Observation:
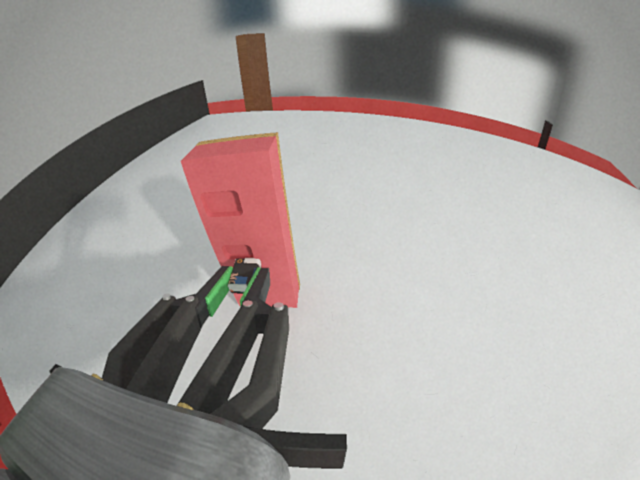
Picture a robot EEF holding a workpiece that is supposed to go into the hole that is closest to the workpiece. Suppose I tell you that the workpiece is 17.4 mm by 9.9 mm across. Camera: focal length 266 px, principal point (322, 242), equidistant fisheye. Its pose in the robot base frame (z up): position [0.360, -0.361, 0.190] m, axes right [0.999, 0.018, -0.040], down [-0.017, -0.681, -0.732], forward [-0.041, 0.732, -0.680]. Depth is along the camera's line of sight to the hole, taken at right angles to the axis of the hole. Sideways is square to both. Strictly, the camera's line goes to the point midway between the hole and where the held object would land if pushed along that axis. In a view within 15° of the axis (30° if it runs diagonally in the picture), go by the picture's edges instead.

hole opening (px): (237, 252)
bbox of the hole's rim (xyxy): [221, 244, 253, 259]
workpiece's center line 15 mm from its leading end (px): (244, 280)
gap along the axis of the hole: 3.6 mm
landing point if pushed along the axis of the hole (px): (249, 259)
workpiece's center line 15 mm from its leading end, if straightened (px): (244, 280)
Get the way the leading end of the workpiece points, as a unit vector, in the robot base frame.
[0.00, 1.00, 0.00]
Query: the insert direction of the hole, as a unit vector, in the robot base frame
[0.00, 1.00, 0.00]
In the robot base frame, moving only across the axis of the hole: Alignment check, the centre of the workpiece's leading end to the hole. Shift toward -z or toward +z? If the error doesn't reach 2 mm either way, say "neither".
+z
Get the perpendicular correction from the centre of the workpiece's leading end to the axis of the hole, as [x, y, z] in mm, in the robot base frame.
[-7.3, 0.0, 6.7]
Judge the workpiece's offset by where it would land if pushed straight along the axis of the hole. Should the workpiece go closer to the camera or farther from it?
Closer
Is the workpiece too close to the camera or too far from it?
Too far
